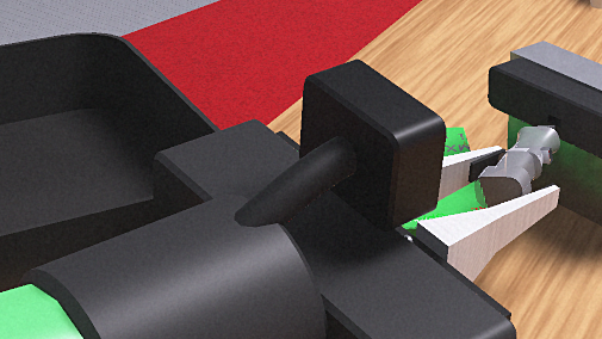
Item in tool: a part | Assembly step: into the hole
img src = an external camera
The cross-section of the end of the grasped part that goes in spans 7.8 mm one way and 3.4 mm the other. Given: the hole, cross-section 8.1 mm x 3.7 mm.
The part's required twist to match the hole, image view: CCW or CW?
CW

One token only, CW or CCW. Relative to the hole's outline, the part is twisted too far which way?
CCW

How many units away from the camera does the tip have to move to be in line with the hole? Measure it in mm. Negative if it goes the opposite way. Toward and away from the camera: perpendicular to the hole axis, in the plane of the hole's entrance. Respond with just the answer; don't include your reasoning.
-2

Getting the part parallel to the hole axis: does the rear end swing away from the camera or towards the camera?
Away

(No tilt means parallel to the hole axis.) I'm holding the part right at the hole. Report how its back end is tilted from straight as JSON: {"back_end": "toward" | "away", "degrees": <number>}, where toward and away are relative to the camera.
{"back_end": "toward", "degrees": 22}

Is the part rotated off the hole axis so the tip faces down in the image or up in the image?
Up

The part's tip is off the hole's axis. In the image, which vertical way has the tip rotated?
Up

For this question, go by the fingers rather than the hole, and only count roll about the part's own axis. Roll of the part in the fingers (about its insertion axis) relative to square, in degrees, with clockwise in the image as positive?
-19°
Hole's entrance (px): (554, 120)
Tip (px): (547, 128)
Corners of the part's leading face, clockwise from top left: (538, 125), (555, 125), (556, 132), (539, 132)
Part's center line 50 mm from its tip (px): (507, 181)
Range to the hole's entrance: 57.1 cm
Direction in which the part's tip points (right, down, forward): [0.30, -0.39, 0.87]
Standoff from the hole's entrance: 4 mm
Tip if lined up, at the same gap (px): (547, 123)
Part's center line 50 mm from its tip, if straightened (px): (459, 163)
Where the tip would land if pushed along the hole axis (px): (553, 126)
